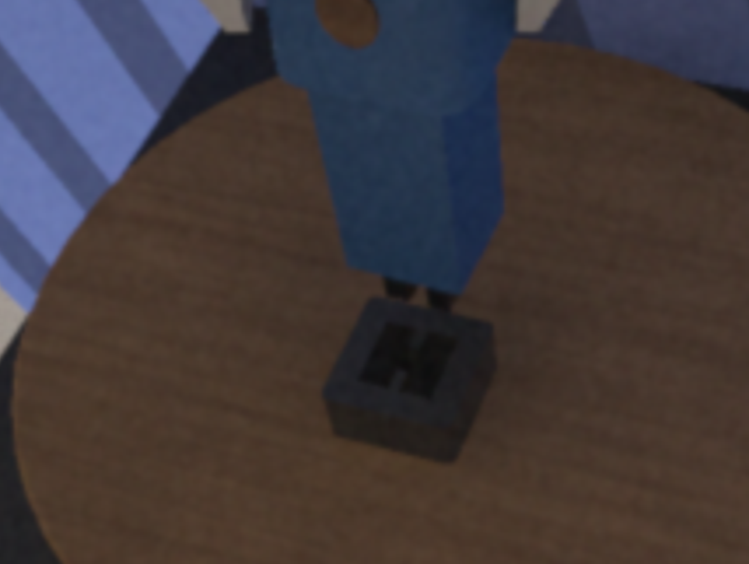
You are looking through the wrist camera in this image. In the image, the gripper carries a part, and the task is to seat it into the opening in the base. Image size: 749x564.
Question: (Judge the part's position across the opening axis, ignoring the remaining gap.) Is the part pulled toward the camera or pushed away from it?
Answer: pushed

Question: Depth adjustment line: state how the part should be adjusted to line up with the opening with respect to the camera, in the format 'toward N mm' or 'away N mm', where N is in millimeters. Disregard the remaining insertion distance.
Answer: toward 8.1 mm

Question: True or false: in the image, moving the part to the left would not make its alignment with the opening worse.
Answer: True

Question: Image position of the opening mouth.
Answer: (408, 359)

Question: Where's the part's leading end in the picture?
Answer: (432, 280)

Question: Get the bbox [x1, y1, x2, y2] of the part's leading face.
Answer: [389, 250, 474, 310]

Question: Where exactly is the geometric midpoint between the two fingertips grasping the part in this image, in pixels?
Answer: (383, 9)

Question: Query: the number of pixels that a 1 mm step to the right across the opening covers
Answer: 7.3

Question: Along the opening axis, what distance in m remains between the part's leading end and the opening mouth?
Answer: 0.0057 m

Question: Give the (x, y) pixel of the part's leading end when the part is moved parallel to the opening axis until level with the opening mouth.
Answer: (436, 309)

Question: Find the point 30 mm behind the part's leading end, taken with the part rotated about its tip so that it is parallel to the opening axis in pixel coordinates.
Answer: (404, 86)
